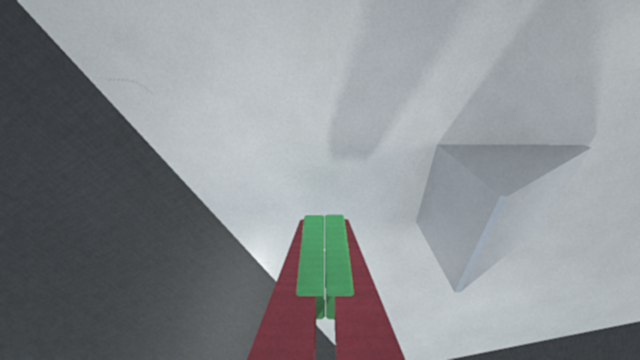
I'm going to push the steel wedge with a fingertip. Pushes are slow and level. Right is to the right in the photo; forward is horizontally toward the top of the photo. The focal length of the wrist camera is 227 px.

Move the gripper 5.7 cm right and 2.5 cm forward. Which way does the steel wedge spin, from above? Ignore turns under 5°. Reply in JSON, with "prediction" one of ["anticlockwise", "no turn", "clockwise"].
{"prediction": "clockwise"}

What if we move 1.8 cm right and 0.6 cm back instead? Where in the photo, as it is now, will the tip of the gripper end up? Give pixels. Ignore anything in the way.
(368, 237)
